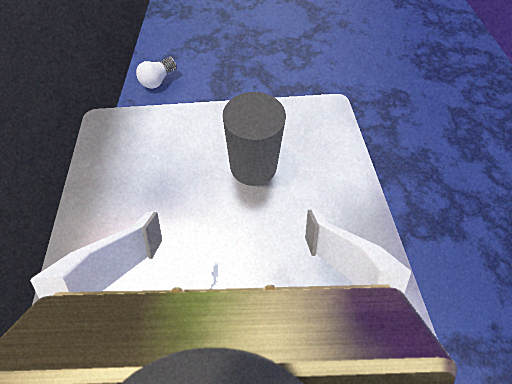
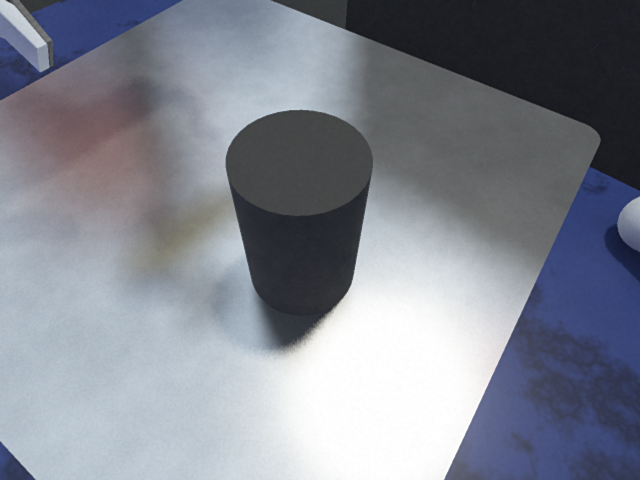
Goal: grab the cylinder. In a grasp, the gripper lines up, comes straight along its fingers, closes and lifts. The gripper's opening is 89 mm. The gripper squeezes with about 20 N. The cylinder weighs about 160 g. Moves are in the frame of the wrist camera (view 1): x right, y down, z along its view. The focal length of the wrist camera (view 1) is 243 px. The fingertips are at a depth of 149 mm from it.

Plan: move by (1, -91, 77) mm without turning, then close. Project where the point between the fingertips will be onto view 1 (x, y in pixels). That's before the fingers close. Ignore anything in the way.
(242, 116)

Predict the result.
It's held firmly, and lifts cleanly.

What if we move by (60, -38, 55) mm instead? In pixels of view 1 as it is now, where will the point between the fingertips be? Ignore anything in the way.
(311, 171)

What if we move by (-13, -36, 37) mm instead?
(221, 171)

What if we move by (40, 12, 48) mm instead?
(288, 231)

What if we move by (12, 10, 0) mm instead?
(254, 241)
